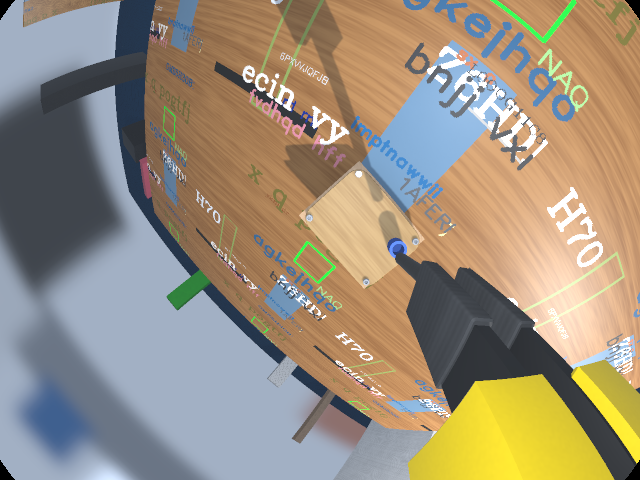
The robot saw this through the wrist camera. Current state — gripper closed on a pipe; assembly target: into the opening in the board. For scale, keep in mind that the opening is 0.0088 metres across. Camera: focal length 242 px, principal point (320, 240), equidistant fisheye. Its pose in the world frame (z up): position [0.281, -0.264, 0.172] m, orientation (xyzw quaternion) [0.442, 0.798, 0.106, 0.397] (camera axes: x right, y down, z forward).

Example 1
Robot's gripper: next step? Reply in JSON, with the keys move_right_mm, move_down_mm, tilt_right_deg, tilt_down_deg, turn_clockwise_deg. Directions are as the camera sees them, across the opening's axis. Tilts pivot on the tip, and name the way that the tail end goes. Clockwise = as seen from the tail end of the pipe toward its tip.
{"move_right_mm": 0.3, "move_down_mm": -3.1, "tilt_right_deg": -1, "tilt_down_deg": 6, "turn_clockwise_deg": 0}
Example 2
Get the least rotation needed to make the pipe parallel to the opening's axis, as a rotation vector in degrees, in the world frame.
[-2, 5, -2]
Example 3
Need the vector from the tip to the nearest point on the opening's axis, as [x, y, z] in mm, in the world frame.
[-2.4, -1.5, -1.3]
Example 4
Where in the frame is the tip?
(400, 258)
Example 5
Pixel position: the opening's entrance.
(398, 249)
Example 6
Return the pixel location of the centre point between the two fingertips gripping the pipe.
(439, 291)
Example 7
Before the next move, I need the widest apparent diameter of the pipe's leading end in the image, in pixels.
12
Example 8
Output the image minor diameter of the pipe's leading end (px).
11
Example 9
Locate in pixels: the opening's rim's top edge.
(398, 243)
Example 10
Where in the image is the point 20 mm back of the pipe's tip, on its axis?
(407, 263)
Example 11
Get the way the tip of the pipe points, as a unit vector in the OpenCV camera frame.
[0.13, -0.08, 0.99]
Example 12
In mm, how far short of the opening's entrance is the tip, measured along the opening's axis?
Hard to tell at this size: about 4 to 23 mm. A closer look would settle it.
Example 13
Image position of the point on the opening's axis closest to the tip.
(401, 254)
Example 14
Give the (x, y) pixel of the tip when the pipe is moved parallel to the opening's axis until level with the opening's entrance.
(397, 254)
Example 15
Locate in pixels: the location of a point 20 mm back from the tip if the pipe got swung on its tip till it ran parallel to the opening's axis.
(406, 267)
